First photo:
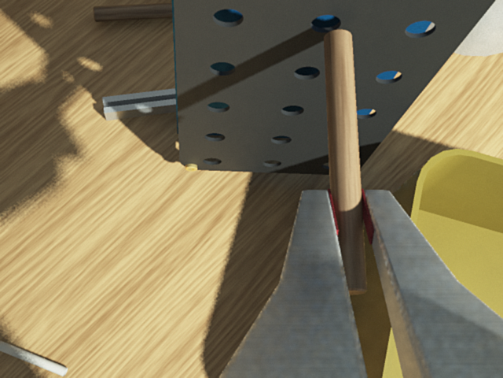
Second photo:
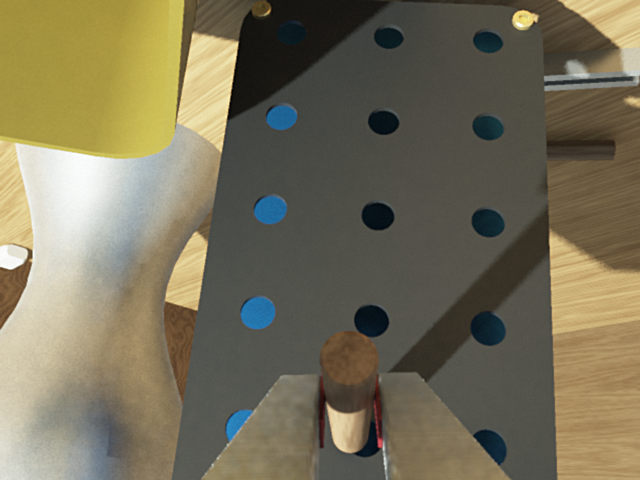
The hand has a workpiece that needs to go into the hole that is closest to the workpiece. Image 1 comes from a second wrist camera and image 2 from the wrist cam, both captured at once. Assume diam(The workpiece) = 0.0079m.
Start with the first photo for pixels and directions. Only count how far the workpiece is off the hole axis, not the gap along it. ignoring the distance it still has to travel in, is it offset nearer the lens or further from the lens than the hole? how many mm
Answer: further from the lens, 1 mm
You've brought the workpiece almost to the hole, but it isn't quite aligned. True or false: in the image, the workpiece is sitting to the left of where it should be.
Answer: False
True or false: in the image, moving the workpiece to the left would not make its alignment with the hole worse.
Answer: True
